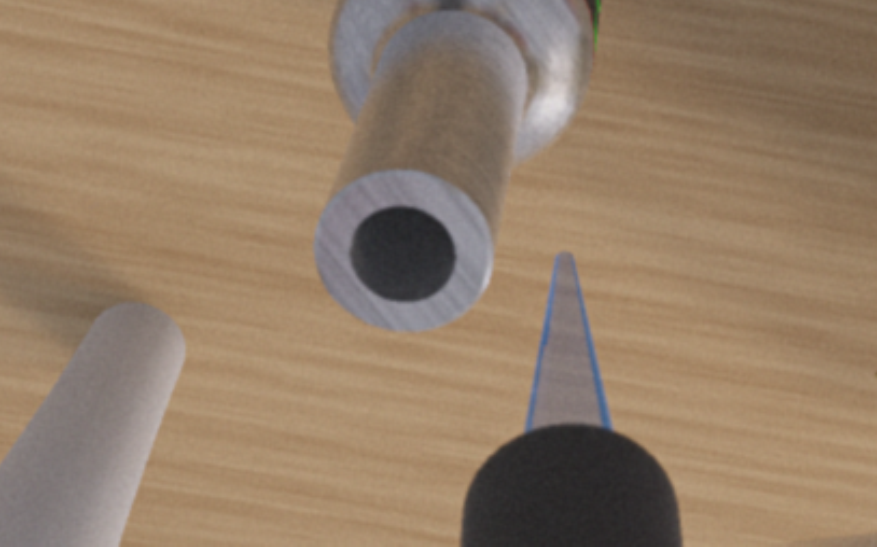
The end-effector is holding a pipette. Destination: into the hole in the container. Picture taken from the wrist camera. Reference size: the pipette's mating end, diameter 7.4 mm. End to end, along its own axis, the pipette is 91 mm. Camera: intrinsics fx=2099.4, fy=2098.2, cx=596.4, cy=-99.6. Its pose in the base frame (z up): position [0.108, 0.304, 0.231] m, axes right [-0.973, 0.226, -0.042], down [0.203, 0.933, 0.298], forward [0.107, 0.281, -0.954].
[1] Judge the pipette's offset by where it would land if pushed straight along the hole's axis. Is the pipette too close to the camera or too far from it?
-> Too close
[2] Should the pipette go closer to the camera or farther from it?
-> Farther
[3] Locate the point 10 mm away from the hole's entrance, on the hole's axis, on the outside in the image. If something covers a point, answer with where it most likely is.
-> [385, 314]
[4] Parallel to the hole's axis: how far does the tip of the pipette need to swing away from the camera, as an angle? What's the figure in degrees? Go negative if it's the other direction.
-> -3
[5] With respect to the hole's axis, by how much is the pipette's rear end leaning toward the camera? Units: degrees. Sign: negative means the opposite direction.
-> 3
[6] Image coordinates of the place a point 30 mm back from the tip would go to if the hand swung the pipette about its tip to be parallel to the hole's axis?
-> [538, 475]
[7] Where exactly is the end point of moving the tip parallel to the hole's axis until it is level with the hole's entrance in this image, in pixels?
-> [569, 221]
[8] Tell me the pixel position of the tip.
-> [564, 260]
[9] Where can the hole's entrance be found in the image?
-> [402, 254]
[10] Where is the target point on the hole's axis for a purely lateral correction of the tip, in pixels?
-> [391, 293]
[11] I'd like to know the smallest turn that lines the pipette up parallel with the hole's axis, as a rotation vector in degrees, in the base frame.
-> [-1, 4, 0]
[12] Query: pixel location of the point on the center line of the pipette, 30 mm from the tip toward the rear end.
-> [569, 458]
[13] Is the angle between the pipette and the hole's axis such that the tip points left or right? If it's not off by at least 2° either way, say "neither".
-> Left
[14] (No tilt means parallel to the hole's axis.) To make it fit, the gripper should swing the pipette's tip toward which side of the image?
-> Right
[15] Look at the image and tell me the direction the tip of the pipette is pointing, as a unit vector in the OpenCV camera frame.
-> [-0.02, -0.26, 0.97]
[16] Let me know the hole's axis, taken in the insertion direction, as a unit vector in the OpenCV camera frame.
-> [0.04, -0.30, 0.95]
